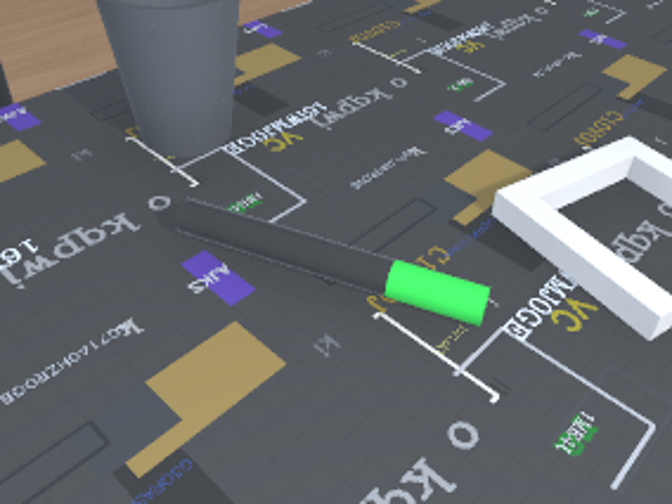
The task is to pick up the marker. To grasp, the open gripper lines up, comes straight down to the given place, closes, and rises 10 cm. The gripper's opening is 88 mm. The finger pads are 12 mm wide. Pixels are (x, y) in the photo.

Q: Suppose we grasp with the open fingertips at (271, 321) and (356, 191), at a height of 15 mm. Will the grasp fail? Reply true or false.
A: true
